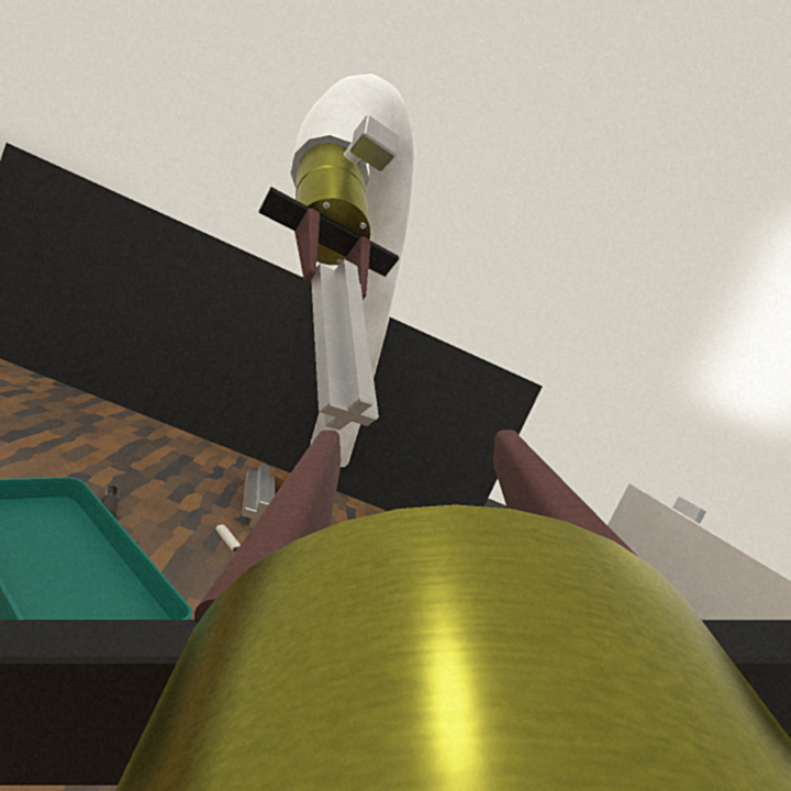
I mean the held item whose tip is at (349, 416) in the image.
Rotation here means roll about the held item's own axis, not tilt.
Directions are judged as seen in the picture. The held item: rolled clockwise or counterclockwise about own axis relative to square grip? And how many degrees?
Clockwise, 5 deg
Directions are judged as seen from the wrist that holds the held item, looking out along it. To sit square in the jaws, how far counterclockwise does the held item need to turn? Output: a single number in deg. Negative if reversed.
-5
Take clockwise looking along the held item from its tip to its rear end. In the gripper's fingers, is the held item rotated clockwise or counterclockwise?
Clockwise
